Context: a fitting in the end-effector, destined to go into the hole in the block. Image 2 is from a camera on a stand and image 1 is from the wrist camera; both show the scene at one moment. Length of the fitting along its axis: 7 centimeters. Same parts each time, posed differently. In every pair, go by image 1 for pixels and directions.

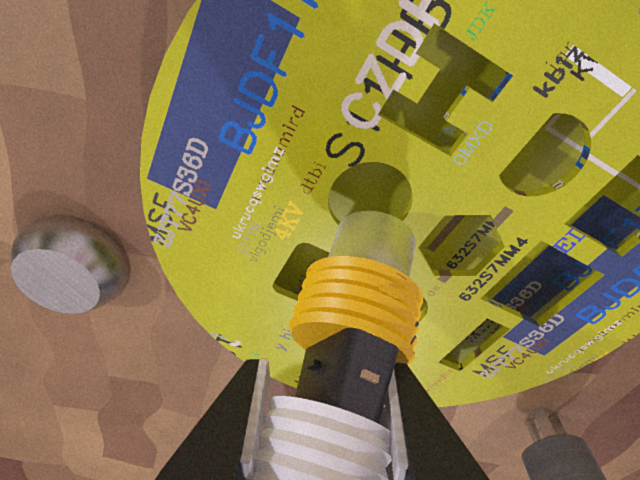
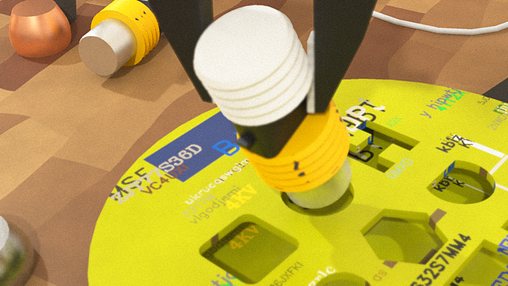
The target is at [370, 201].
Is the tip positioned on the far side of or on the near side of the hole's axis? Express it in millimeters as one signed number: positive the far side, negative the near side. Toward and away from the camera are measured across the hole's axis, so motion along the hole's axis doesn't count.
6.0
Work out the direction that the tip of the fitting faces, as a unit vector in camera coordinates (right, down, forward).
[0.27, -0.79, 0.55]

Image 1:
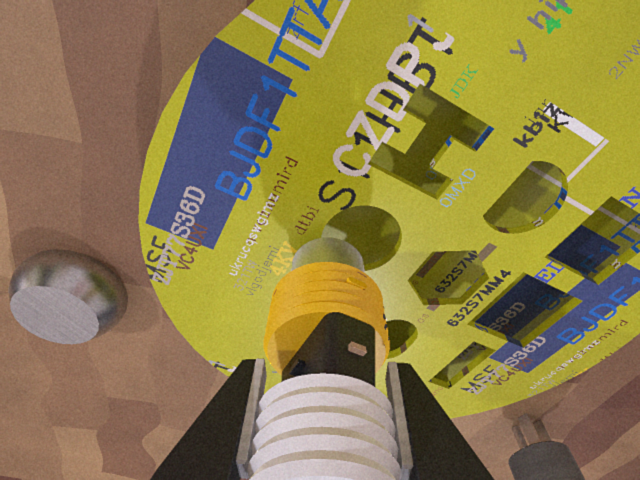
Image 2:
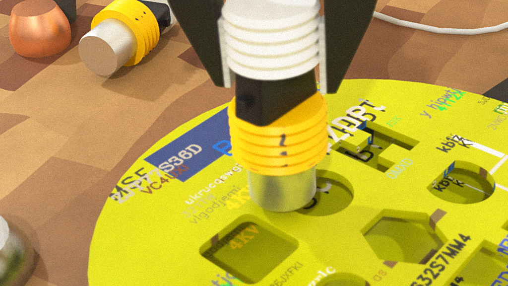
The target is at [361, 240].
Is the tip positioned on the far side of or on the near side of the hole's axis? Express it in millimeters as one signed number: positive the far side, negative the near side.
5.7
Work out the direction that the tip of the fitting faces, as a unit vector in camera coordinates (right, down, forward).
[0.03, -0.56, 0.83]

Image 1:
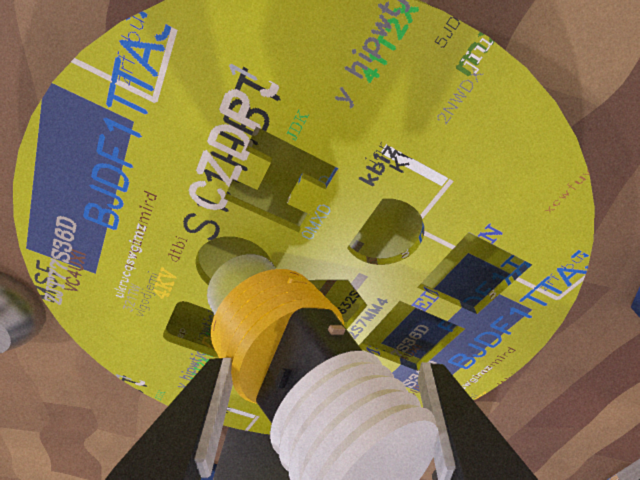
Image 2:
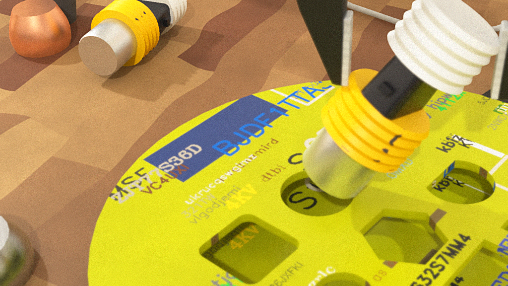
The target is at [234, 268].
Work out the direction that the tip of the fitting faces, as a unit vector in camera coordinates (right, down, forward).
[-0.52, -0.41, 0.75]
